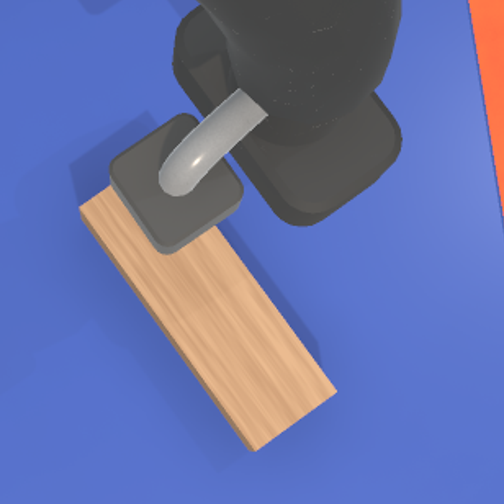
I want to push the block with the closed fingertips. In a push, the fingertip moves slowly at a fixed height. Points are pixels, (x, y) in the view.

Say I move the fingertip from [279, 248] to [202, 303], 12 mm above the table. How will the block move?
It slides along with almost no turn.
